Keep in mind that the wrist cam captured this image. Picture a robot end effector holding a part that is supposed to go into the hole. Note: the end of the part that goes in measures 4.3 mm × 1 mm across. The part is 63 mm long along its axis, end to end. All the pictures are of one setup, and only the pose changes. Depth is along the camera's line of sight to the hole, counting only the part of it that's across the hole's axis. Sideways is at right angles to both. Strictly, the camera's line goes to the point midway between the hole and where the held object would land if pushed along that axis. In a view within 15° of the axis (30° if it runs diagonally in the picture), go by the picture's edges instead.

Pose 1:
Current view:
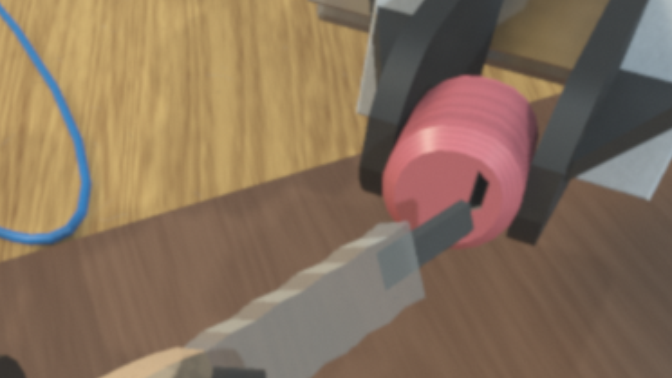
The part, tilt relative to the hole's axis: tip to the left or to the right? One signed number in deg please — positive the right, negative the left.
24

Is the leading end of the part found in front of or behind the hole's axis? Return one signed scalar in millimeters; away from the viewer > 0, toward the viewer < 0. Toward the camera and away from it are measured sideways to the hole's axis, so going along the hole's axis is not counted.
-2.1

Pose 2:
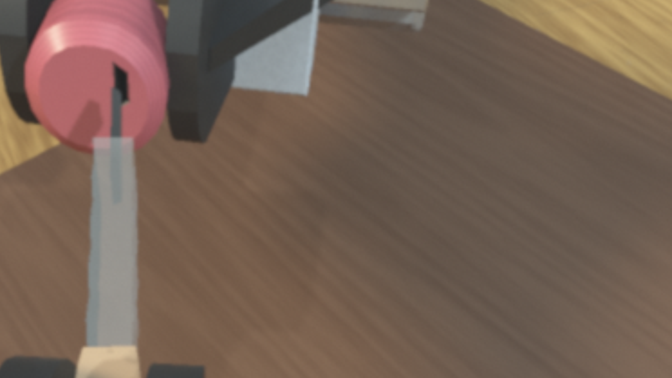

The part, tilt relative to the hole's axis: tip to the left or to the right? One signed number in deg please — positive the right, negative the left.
-9

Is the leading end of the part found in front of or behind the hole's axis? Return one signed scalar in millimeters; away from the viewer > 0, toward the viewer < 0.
-0.1

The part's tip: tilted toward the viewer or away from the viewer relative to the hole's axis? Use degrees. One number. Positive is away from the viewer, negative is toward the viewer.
-7

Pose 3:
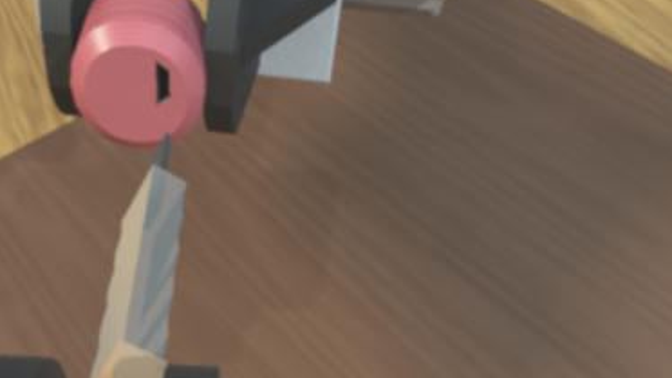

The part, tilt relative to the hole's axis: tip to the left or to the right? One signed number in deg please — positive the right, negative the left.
0

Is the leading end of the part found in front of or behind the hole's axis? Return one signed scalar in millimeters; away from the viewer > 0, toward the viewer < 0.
2.9

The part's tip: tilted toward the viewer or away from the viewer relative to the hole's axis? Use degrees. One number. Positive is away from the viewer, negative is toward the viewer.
0

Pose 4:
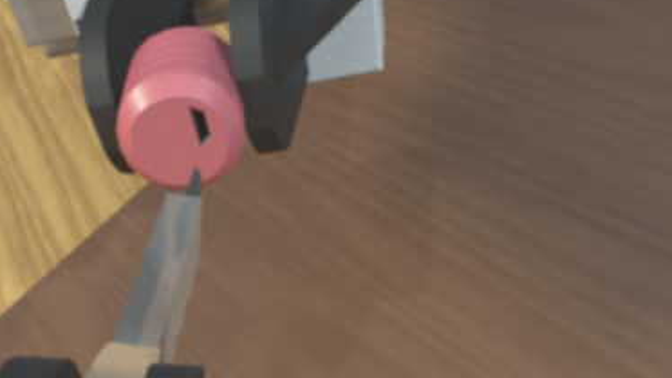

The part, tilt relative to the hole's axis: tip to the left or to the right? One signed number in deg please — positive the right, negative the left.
5

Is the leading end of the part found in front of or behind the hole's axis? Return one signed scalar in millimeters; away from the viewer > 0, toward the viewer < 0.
2.5

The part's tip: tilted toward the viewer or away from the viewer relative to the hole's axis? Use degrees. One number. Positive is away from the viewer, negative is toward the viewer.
5

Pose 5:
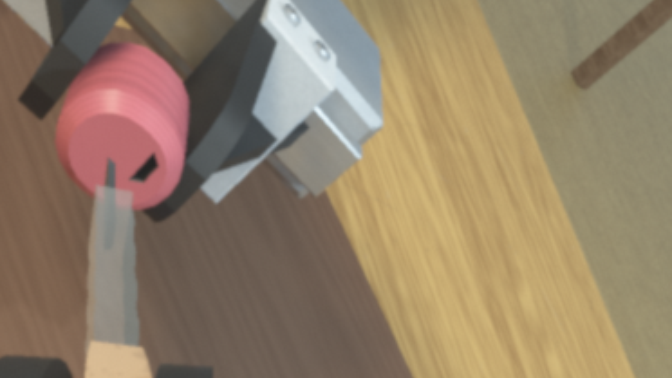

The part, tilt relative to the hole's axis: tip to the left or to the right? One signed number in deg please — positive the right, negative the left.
-6

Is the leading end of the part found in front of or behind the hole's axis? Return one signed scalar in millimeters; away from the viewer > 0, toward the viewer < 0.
-2.4

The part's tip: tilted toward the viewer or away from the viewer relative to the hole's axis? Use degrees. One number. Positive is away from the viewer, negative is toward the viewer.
7

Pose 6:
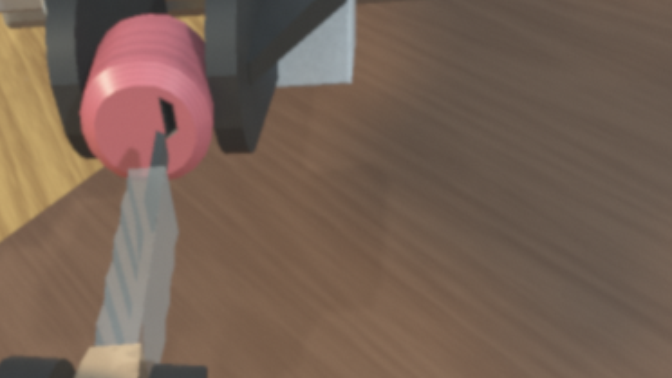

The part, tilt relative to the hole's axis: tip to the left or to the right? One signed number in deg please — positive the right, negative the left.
0

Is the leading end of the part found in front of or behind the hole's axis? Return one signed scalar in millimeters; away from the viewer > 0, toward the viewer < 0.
-0.2

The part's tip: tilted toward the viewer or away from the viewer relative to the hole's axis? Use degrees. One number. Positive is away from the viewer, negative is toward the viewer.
0
